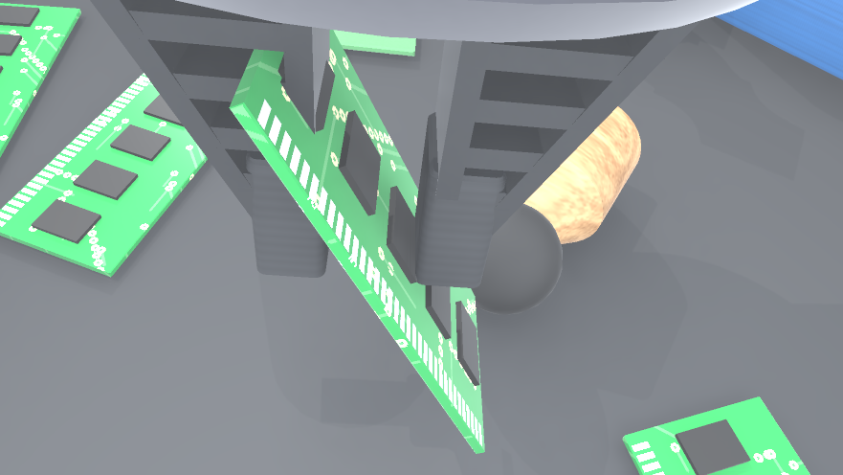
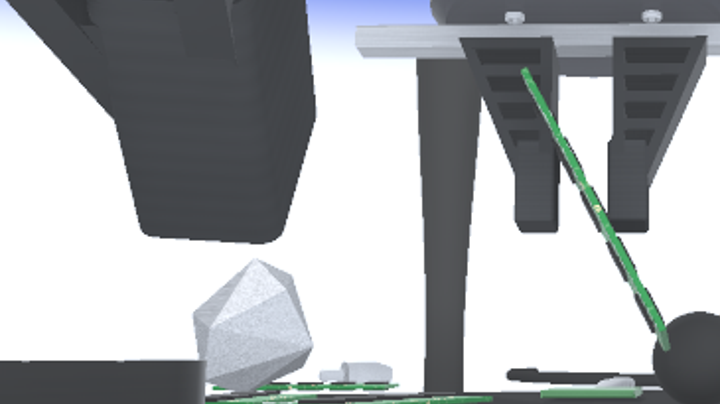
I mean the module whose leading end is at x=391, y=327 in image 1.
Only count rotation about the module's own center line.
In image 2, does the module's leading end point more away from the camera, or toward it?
Toward
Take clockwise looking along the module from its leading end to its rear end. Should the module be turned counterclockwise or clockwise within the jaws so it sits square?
Clockwise
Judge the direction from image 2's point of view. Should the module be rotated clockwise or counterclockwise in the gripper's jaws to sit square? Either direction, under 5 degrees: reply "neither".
Clockwise
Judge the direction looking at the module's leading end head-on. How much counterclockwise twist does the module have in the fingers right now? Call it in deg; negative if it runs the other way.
27.9
